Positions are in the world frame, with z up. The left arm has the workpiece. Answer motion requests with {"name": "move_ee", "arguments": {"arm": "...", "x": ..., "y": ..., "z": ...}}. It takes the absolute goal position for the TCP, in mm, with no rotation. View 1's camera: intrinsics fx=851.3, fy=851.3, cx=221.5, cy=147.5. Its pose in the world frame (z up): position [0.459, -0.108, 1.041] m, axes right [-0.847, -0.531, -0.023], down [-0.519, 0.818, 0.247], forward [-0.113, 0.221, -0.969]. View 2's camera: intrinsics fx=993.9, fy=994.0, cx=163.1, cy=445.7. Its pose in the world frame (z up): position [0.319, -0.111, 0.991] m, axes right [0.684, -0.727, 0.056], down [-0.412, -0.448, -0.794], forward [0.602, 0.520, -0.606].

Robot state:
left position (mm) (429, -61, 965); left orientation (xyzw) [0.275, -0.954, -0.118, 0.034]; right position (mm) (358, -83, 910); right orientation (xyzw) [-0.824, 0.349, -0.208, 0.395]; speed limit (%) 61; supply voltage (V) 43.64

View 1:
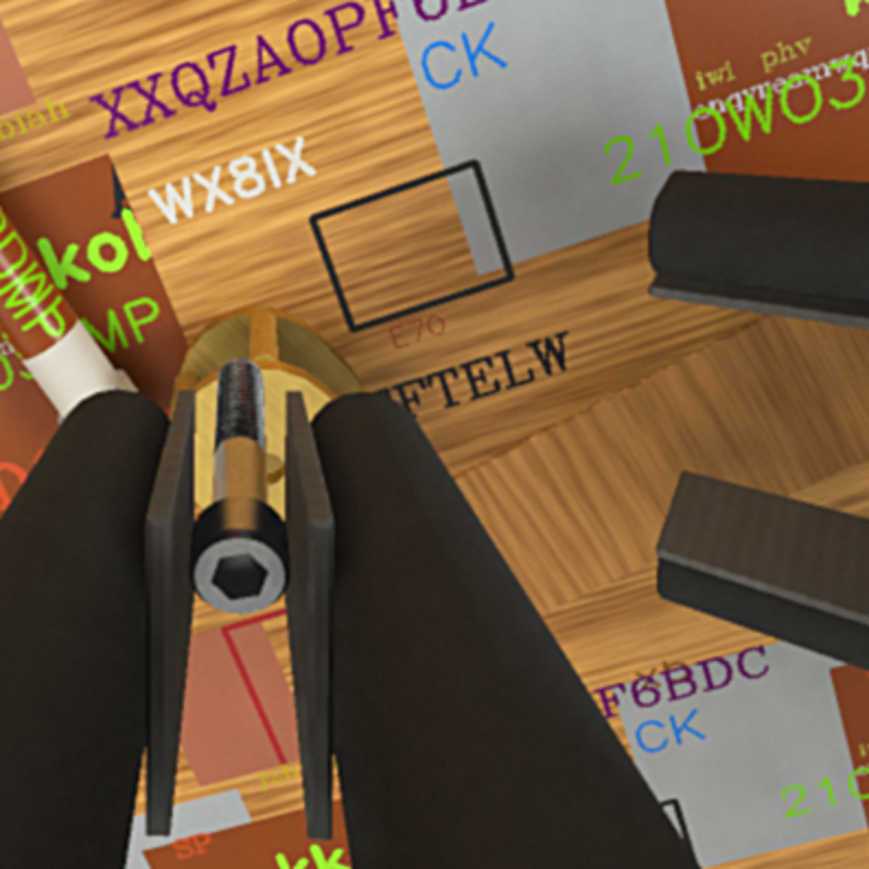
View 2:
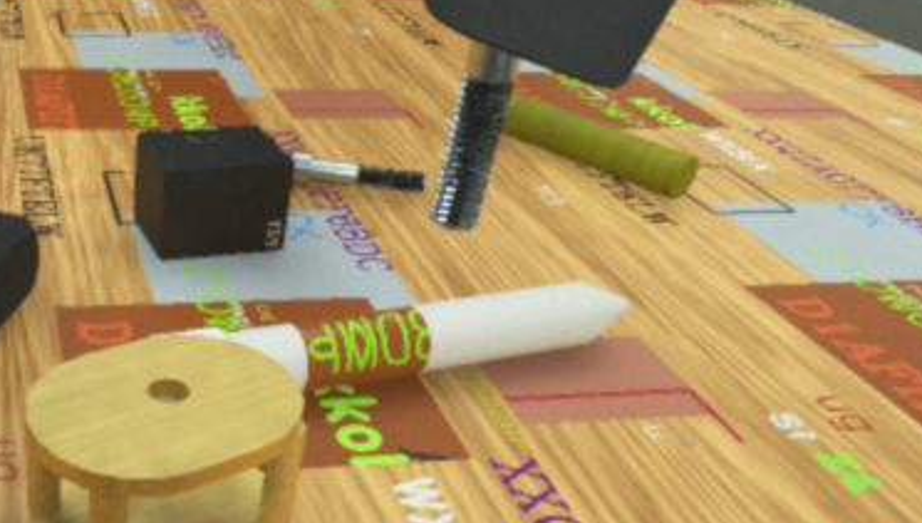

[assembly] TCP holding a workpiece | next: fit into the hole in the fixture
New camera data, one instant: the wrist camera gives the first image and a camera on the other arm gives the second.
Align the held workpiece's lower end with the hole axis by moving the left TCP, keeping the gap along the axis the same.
{"name": "move_ee", "arguments": {"arm": "left", "x": 407, "y": -35, "z": 965}}
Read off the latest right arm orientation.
[-0.824, 0.349, -0.208, 0.395]
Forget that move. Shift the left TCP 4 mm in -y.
{"name": "move_ee", "arguments": {"arm": "left", "x": 429, "y": -65, "z": 965}}
